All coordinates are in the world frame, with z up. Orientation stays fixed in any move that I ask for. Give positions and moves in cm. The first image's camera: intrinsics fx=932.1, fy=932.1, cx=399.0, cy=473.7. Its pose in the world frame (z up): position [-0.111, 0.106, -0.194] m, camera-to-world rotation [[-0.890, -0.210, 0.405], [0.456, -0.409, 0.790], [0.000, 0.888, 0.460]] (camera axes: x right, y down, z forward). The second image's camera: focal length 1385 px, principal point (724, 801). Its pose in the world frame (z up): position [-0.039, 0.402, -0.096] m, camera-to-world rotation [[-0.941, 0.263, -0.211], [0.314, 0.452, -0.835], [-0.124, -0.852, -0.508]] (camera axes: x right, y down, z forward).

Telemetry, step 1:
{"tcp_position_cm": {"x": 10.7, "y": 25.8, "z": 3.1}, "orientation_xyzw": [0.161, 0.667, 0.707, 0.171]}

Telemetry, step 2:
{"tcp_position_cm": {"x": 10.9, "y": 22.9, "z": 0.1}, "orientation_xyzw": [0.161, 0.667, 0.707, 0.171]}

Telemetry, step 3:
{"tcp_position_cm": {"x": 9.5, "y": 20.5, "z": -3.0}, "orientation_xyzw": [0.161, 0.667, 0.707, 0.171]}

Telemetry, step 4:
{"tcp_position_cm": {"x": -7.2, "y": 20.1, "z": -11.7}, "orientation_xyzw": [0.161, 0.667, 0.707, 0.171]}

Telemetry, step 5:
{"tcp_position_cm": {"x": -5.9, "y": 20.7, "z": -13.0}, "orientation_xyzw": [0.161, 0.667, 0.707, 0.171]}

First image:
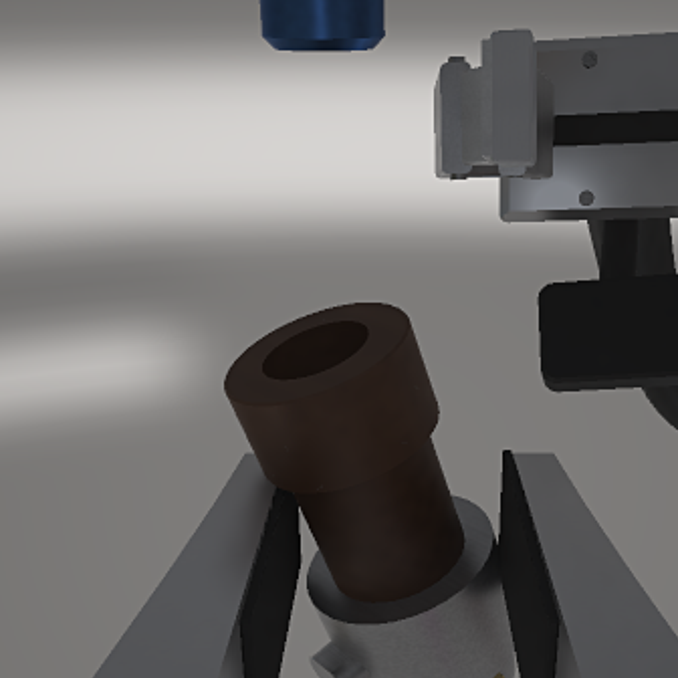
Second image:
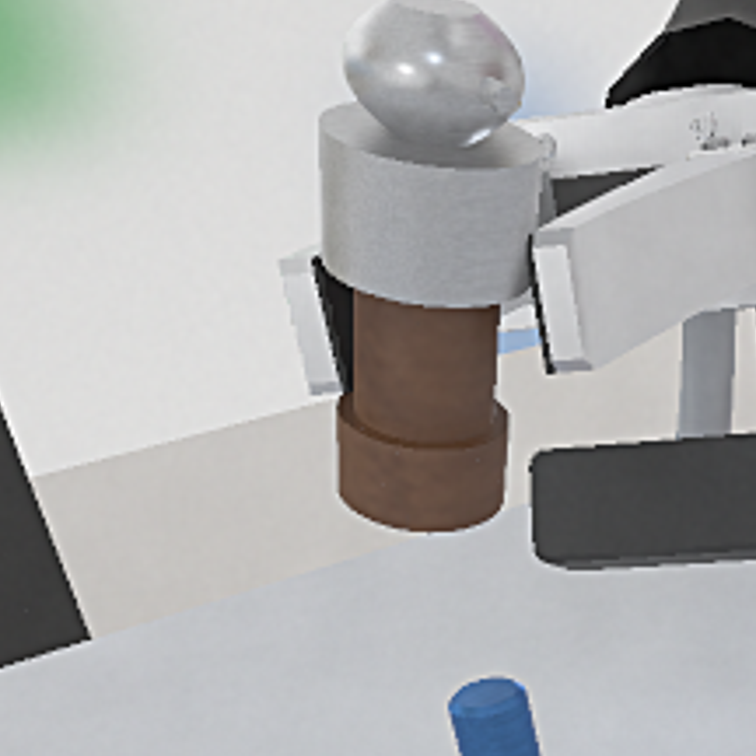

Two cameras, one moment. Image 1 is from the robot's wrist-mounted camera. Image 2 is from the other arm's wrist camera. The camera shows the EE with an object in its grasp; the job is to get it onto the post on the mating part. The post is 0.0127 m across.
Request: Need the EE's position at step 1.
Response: {"x": 10.7, "y": 25.8, "z": 3.1}
